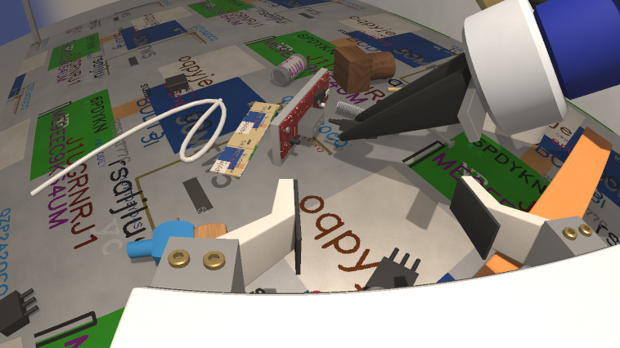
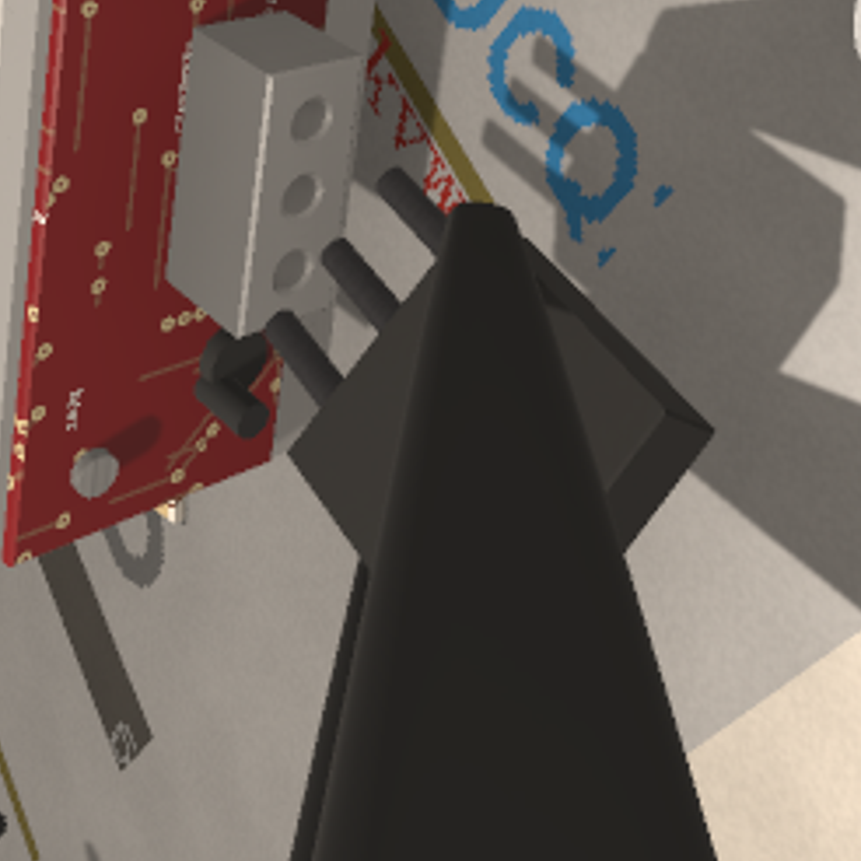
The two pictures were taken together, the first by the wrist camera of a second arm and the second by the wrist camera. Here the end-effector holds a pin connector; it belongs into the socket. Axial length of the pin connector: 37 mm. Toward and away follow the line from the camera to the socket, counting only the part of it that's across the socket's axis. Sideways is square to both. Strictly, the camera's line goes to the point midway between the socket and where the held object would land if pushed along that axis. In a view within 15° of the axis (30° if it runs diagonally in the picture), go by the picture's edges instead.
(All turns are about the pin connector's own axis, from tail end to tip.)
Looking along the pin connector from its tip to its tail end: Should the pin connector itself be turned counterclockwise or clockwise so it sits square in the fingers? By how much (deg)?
31.9° clockwise

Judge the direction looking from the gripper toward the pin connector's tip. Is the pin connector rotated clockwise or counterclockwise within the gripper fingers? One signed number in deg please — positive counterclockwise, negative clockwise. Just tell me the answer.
-31.9

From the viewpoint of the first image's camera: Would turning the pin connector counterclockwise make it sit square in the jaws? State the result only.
Yes

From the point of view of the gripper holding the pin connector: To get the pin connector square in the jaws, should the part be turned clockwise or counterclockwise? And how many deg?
31.9° counterclockwise
